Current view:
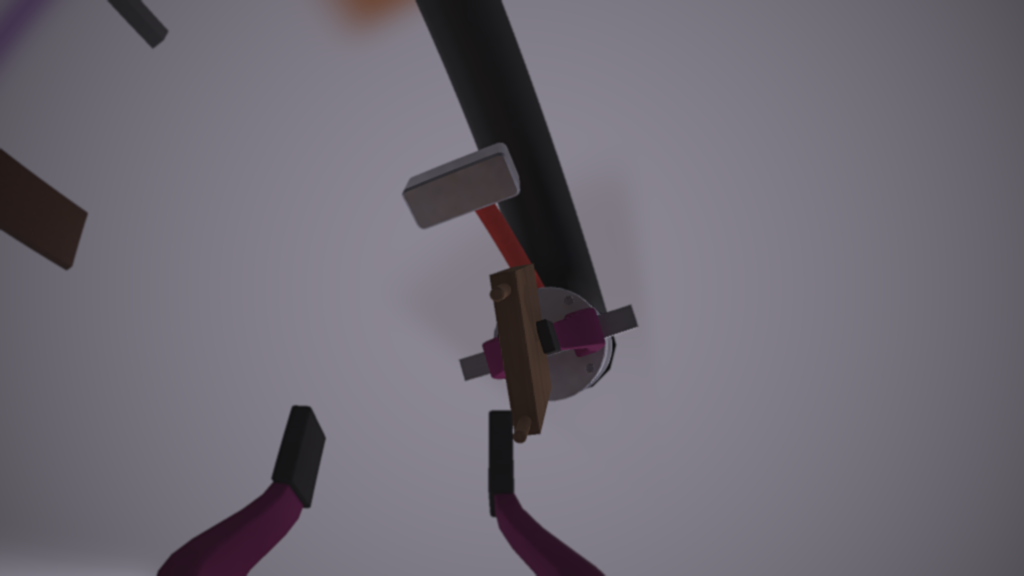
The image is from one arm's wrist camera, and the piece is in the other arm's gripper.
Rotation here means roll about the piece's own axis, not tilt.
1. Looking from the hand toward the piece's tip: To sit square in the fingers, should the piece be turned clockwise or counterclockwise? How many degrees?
Clockwise, 10°
